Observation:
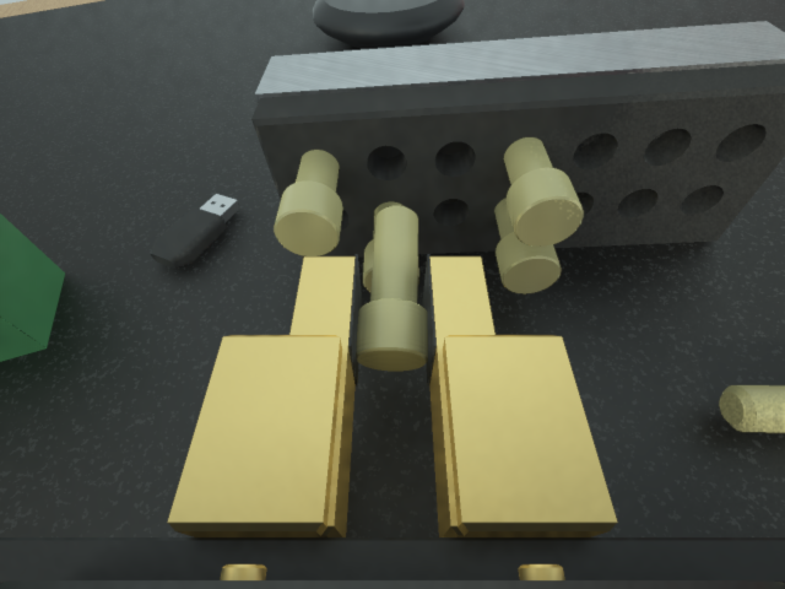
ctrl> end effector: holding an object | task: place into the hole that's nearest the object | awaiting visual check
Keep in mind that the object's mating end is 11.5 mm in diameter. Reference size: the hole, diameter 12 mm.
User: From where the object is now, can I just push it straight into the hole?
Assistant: No. Swing the object's rear end 2° to the right and 11° toward the viewer, pivoting on its leading end. Shift the object 3.0 mm to the left and 2.7 mm toward the viewer. Then guide it straight in.
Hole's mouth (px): (386, 163)
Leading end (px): (397, 215)
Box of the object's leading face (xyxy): [382, 205, 411, 224]
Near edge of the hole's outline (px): (386, 145)
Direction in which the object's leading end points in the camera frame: [0.04, -0.89, 0.45]
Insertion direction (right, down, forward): [0.00, -0.79, 0.61]

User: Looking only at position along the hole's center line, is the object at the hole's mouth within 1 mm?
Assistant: No
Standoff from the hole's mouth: 20.0 mm
